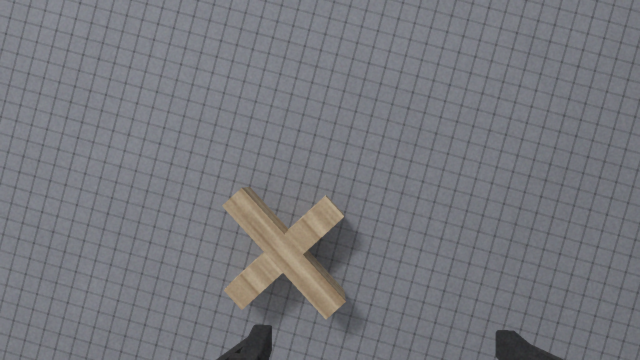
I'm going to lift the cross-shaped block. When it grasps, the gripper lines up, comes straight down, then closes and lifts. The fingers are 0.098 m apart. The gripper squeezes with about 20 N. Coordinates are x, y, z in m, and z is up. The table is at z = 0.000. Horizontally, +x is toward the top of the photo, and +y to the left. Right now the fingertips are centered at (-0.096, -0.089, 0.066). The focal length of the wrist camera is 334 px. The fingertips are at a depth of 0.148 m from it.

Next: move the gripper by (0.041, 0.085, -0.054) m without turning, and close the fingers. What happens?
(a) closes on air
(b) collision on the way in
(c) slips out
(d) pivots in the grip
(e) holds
b

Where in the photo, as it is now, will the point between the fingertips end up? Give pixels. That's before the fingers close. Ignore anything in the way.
(228, 228)

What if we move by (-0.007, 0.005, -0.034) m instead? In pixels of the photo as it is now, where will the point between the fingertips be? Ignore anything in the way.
(362, 323)

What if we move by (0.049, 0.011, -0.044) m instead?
(350, 217)

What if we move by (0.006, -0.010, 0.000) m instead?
(406, 326)

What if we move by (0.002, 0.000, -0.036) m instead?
(372, 304)
